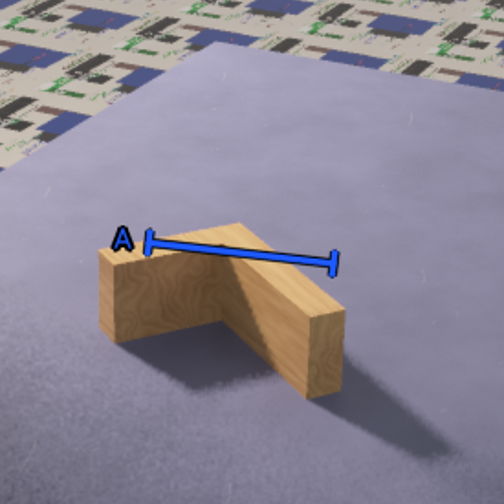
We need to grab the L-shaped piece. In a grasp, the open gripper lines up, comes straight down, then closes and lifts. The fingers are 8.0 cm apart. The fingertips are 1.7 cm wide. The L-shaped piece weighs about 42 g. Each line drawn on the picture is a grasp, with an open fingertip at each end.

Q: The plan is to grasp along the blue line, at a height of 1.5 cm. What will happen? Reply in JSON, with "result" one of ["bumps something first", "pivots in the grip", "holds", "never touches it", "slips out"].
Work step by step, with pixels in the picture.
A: Open fingertips: (148, 242) and (333, 263)
Way in: clear.
Between the pads: nothing. They close 0.4 cm to the side of it.
Answer: {"result": "never touches it"}
